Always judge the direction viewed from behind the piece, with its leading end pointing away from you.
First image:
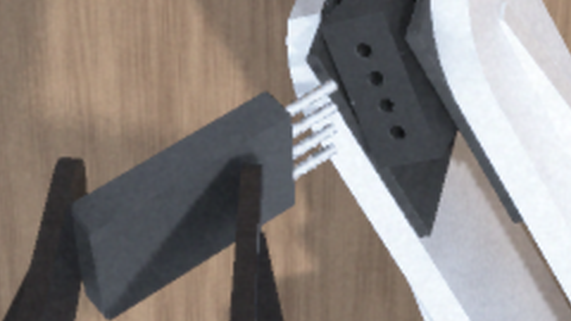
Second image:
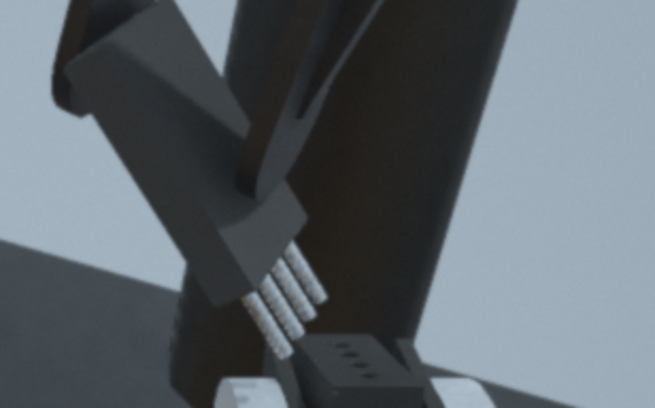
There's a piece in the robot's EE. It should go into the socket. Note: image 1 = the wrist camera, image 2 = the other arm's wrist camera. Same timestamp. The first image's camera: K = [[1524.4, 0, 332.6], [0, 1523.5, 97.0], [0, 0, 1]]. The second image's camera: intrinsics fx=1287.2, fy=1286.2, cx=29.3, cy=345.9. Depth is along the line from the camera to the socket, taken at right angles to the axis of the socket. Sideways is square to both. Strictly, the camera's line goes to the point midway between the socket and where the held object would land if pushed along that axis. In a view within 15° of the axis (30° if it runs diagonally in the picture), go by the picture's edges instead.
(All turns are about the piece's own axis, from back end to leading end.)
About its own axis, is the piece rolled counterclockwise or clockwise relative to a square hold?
counterclockwise
